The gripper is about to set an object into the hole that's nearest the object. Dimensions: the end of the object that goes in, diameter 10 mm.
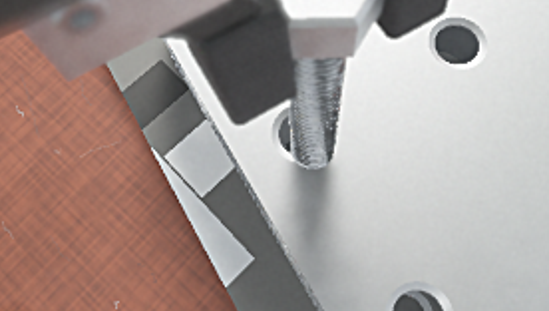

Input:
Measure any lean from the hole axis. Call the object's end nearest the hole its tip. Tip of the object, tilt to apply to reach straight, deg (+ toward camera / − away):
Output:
-7.0°
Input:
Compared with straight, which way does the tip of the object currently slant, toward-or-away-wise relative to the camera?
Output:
Toward the camera
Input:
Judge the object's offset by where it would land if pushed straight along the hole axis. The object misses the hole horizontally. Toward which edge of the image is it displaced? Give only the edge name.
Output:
right
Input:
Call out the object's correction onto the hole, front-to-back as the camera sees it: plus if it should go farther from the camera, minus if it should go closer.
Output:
+4.2 mm
